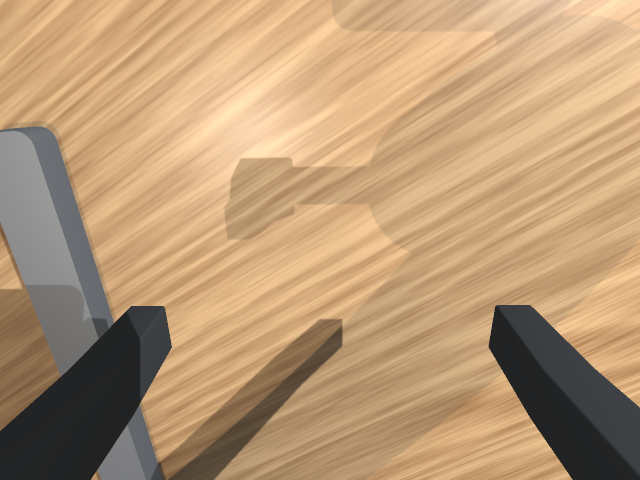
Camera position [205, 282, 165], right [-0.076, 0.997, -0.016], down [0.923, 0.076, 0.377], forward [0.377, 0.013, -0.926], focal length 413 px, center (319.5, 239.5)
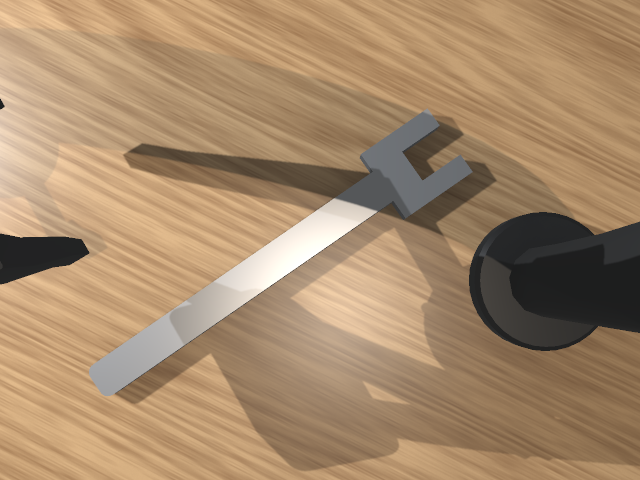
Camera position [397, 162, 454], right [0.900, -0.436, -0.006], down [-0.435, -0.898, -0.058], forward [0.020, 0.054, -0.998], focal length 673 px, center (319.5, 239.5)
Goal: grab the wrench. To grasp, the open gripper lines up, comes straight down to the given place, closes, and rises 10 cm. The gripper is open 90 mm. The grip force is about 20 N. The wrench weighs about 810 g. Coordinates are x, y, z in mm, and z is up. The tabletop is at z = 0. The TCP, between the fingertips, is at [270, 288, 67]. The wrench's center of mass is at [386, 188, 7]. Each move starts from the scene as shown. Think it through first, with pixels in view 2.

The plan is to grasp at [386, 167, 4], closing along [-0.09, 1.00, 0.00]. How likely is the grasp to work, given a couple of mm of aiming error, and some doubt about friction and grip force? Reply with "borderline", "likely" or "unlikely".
Open fingertips: [271, 220] and [340, 336]
Their height above the table: 4 mm
Way in: clear.
The fingers overlap it by 9 mm from their tips.
Width at the pads: 23 mm
Once gripped, the pads press on it head-on.
Weight: about 810 g
Center of mass: [291, 250], 2 mm horizontally from the middle of where it's gripped
The pads can hold that.
Answer: likely

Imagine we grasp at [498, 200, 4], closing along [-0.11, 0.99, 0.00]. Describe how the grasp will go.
Open fingertips: [397, 106] and [469, 218]
Their height above the table: 4 mm
Way in: clear.
The fingers overlap it by 10 mm from their tips.
Width at the pads: 52 mm
Once gripped, the pads press on it head-on.
Weight: about 810 g
Center of mass: [291, 250], 112 mm horizontally from the middle of where it's gripped
That's more twist than the pads can resist.
Answer: It swings in the fingers, since they grip too far from its center of mass.

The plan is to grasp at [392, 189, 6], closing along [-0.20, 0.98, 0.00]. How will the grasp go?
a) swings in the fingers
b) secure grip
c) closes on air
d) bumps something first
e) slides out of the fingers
Open fingertips: [258, 192] and [340, 299]
Their height above the table: 6 mm
Way in: clear.
The fingers overlap it by 8 mm from their tips.
Width at the pads: 23 mm
Once gripped, the pads press on it head-on.
Weight: about 810 g
Center of mass: [291, 250], 7 mm horizontally from the middle of where it's gripped
The pads can hold that.
Answer: b

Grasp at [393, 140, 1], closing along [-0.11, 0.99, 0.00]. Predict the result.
Open fingertips: [296, 253] and [367, 368]
Their height above the table: 1 mm
Way in: a finger hits the wrench at [295, 235].
Answer: A finger hits the wrench on the way in.

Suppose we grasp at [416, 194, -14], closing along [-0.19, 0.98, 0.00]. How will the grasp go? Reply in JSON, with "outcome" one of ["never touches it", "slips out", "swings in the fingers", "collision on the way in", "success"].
Open fingertips: [289, 174] and [367, 276]
Their height above the table: -14 mm
Way in: a finger hits the table at [280, 176].
Answer: {"outcome": "collision on the way in"}
